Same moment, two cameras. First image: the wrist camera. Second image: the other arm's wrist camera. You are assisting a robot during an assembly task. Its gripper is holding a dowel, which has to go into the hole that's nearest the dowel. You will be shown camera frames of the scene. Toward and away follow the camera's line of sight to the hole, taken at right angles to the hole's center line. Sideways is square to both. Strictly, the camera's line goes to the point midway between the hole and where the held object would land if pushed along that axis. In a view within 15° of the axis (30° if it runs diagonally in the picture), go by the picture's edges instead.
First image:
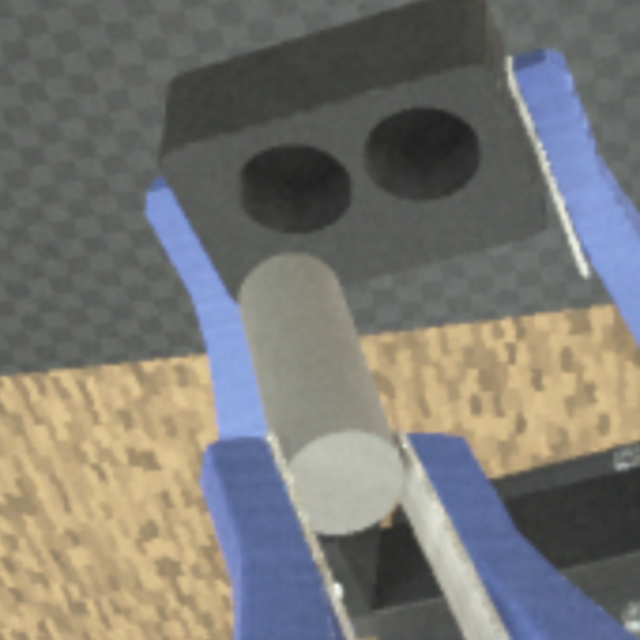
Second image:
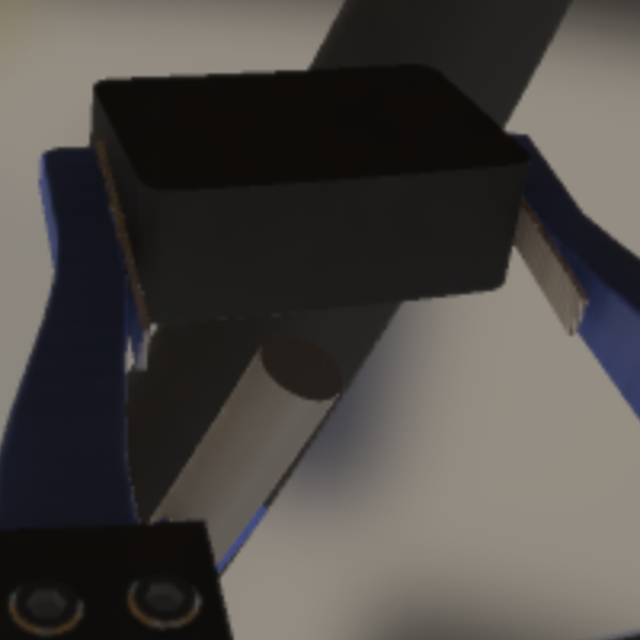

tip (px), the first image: [289, 300]
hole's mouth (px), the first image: [294, 190]
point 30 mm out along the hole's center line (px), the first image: [285, 365]
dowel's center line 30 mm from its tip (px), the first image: [332, 443]
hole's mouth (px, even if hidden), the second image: [337, 226]
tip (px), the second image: [301, 367]
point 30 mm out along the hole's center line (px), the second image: [303, 425]
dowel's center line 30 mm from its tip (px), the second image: [206, 510]
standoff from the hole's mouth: 2.18 cm
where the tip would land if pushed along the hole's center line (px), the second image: [325, 219]
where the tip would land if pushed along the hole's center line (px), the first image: [295, 177]
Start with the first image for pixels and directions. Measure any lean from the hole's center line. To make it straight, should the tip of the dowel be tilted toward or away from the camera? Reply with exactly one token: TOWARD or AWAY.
TOWARD
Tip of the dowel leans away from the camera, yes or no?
Yes
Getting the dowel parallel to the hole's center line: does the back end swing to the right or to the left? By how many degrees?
left, 10 deg
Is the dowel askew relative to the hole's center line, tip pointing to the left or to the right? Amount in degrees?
left, 10 deg
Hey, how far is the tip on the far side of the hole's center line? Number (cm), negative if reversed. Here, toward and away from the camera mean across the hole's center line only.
-0.21
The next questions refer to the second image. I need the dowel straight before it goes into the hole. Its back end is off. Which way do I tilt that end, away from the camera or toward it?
Toward the camera.
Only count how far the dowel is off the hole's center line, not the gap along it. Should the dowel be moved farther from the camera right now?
No
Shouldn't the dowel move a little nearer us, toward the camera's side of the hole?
Yes
